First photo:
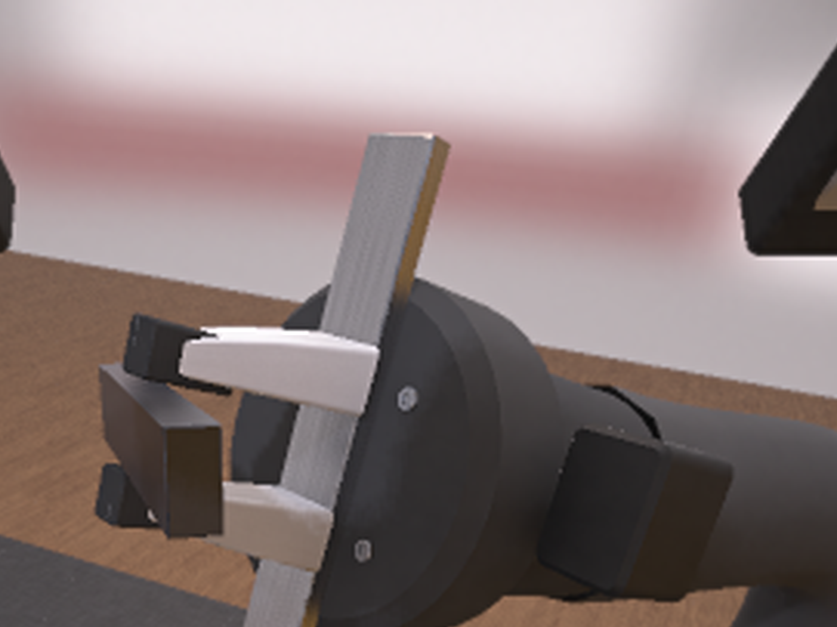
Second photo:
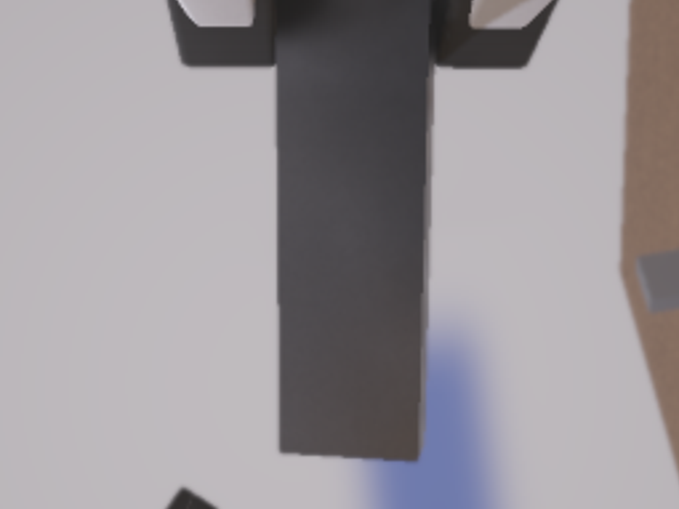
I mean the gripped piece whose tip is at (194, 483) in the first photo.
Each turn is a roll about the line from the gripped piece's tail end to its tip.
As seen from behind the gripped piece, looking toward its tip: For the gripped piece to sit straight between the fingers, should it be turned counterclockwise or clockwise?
Counterclockwise

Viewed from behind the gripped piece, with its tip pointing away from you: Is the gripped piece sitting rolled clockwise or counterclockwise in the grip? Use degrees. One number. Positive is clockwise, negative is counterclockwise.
15.0

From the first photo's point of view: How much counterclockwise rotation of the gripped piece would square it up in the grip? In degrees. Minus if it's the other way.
-15.0
